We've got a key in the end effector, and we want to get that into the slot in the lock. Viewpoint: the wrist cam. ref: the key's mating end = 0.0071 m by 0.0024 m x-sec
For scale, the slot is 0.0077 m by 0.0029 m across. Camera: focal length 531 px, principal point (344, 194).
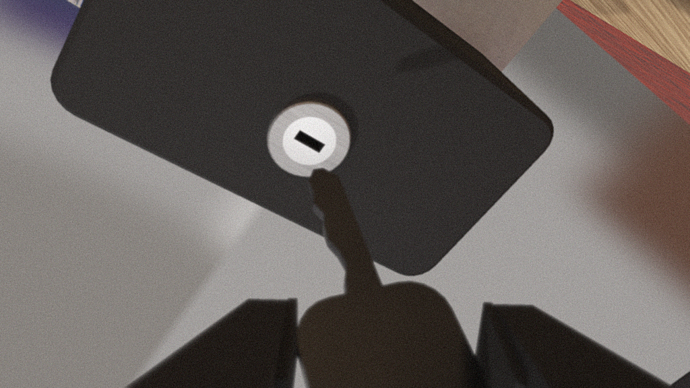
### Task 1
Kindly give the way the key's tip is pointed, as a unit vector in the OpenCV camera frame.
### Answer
[-0.29, -0.73, 0.62]
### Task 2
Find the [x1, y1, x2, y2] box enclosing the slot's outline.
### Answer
[293, 129, 325, 153]
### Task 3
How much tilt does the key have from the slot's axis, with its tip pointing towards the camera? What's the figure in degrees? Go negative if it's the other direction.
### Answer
17
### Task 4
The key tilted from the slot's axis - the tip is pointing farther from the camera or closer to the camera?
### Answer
Closer
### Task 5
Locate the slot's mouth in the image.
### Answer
(309, 141)
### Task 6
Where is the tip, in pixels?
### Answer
(317, 172)
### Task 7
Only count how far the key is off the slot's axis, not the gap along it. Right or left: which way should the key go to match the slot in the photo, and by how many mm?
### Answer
Left, 0.8 mm
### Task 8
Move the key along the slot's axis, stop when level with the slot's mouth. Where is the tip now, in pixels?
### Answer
(311, 128)
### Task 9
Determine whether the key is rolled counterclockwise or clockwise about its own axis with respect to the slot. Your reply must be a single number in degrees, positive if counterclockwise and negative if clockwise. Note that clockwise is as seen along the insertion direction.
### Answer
33
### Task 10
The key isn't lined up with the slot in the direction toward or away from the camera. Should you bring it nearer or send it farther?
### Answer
Farther
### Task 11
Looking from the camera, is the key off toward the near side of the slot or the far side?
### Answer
Near side
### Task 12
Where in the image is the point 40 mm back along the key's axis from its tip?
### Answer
(382, 344)
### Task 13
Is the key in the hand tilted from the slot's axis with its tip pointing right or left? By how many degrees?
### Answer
Left, 9°
